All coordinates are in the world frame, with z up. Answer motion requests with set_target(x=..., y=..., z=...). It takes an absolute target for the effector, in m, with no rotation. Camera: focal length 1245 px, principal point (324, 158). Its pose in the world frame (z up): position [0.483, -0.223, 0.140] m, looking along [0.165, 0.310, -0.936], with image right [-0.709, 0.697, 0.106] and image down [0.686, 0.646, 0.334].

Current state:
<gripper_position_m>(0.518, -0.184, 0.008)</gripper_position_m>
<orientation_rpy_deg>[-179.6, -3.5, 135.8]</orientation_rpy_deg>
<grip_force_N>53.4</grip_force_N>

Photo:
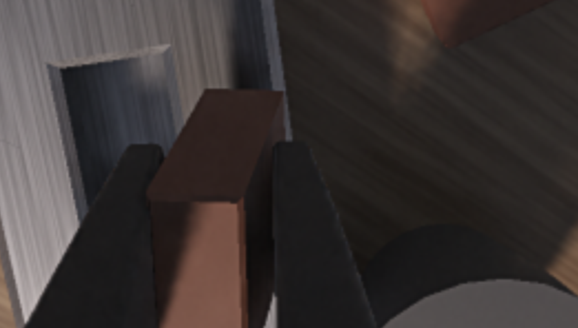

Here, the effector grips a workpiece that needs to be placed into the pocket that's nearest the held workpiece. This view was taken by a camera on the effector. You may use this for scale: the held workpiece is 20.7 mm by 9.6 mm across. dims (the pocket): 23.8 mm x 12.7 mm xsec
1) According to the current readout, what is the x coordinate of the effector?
0.518
